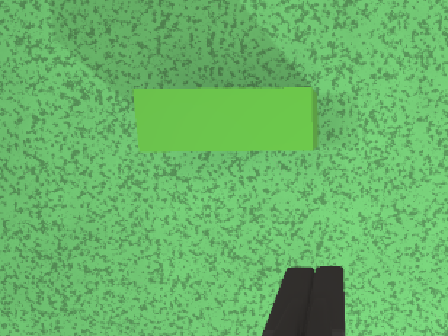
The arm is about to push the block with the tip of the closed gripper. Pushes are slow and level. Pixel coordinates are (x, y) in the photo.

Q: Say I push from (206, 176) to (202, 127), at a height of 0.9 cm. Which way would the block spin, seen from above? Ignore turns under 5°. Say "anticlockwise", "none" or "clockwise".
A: clockwise
